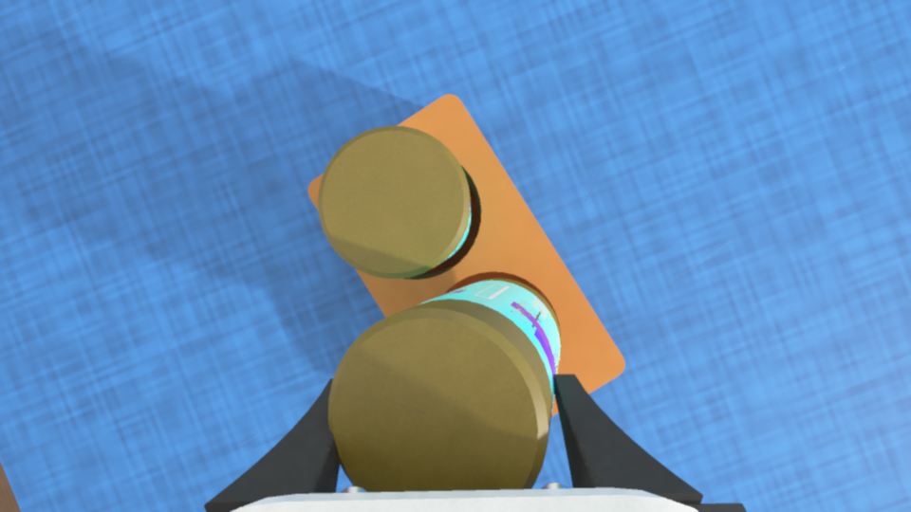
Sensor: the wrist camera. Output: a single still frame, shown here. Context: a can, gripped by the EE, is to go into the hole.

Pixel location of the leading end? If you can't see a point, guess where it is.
(499, 338)
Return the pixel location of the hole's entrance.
(493, 338)
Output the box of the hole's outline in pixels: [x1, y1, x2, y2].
[427, 272, 560, 403]
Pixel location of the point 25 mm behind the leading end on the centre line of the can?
(489, 350)
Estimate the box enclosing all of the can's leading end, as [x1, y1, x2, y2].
[446, 283, 555, 392]
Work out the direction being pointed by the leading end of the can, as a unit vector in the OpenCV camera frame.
[0.23, -0.02, 0.97]
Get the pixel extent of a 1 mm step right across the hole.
2.2
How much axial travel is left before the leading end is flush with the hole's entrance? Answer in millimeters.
Hard to tell from nearly end-on: roughly 0 to 21 mm. A side view would help.
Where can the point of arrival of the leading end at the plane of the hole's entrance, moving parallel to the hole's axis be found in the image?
(497, 331)
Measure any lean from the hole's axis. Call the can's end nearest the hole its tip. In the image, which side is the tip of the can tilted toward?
Right
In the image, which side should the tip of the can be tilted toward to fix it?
Left
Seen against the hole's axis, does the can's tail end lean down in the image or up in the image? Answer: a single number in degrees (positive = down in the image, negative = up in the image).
0
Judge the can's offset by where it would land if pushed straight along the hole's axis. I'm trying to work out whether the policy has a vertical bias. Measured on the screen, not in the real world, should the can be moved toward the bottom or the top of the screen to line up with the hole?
Bottom
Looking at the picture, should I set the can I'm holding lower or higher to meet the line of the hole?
lower
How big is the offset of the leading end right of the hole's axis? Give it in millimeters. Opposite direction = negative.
1.7
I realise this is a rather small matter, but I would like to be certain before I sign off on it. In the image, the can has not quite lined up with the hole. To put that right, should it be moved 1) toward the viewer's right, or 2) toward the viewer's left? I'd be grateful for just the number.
2
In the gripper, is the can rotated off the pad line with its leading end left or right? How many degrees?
14° right
